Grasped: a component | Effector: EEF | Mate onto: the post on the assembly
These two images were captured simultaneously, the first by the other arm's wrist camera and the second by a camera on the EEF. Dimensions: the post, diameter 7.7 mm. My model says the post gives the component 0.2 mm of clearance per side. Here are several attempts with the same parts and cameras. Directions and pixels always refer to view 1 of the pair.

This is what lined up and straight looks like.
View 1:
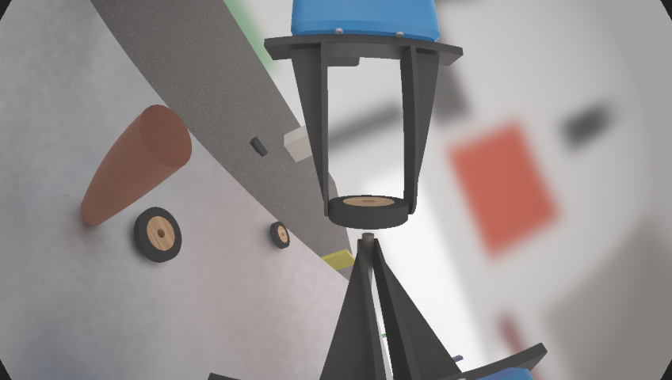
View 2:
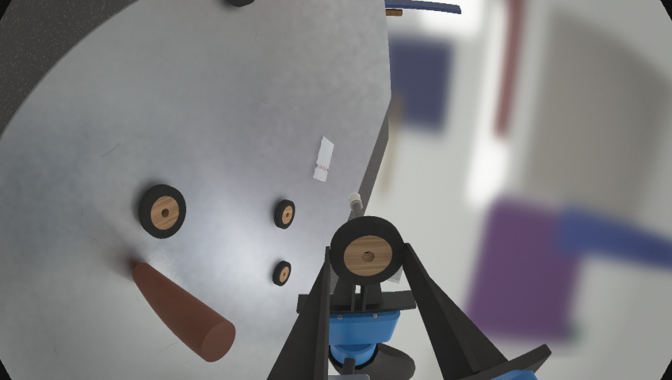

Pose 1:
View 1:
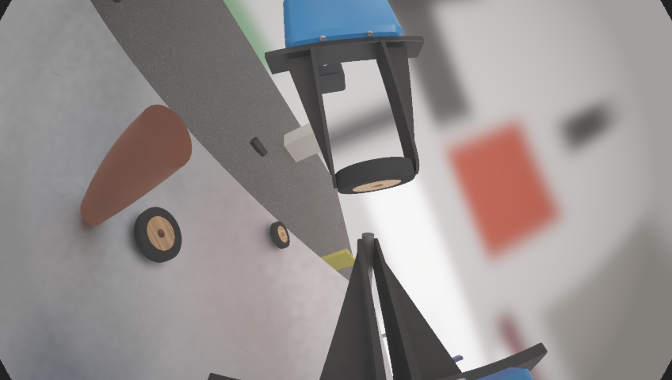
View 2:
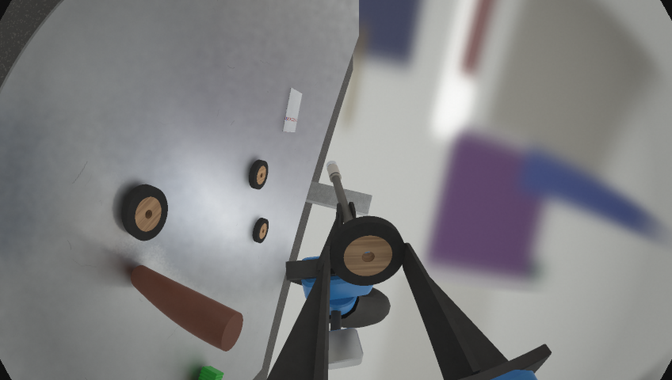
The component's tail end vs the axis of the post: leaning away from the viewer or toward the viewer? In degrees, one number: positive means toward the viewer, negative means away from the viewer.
-16
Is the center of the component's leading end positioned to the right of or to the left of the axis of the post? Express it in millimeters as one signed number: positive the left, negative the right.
-4.7
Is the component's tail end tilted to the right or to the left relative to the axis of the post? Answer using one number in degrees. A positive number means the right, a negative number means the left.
-11
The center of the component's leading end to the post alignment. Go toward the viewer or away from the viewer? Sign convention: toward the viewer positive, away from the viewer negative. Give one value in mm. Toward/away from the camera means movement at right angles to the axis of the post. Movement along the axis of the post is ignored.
4.2
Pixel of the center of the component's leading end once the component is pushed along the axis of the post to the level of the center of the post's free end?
[375, 232]
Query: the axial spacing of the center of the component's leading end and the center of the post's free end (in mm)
29.0

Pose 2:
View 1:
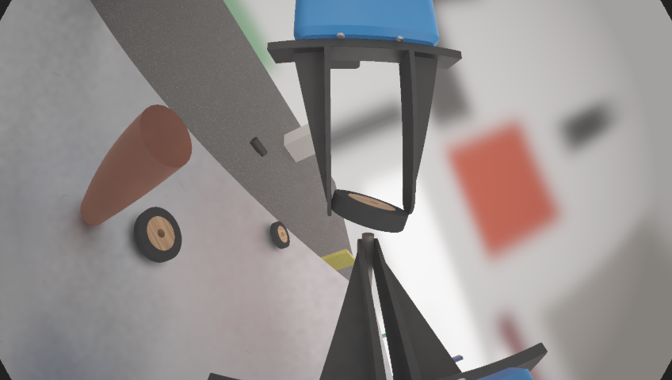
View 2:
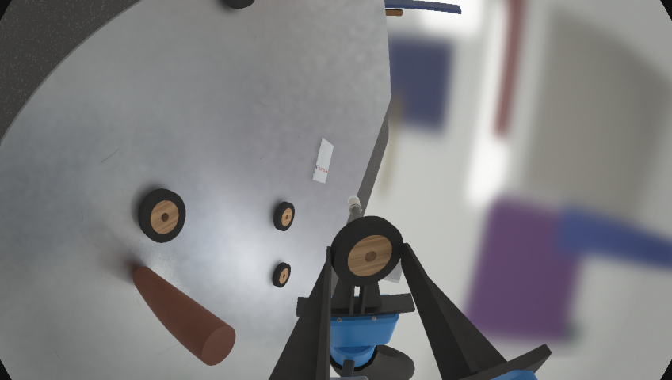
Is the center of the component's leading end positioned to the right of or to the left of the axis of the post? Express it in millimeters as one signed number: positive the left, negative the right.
1.0
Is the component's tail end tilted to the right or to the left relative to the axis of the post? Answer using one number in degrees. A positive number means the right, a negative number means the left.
17
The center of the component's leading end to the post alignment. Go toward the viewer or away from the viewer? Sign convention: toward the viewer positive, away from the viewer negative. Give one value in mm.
3.7
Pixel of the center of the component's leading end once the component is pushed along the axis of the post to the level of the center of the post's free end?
[366, 232]
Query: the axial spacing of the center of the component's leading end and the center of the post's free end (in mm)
9.5

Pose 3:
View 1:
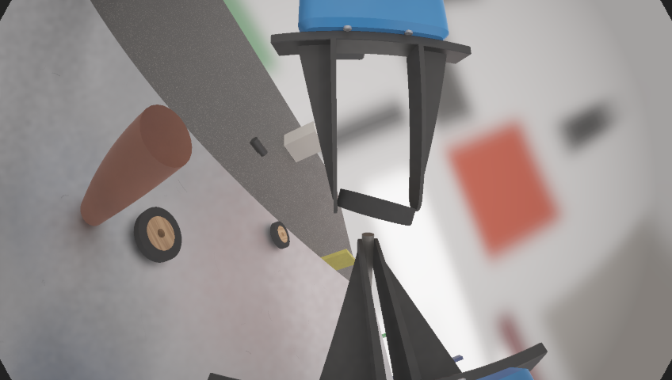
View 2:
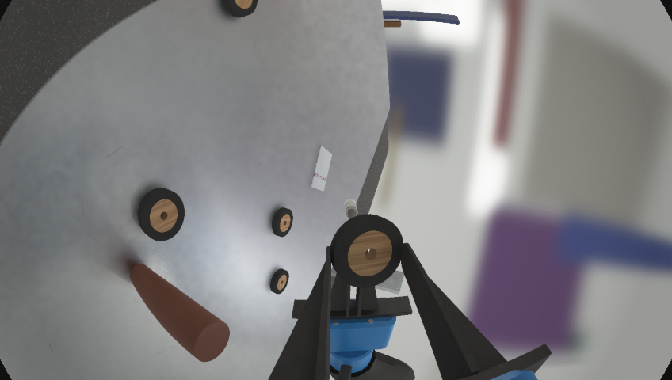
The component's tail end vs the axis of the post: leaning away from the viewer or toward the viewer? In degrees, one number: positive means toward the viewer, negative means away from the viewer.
-11
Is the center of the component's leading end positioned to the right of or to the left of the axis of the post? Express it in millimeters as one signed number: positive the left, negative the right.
-3.1
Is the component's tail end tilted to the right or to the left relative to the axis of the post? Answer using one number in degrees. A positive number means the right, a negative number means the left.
14
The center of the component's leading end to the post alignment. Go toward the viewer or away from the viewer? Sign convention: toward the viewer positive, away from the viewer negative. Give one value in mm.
2.5
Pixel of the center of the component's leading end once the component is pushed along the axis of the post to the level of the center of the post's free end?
[373, 233]
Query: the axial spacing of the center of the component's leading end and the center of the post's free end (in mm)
11.3
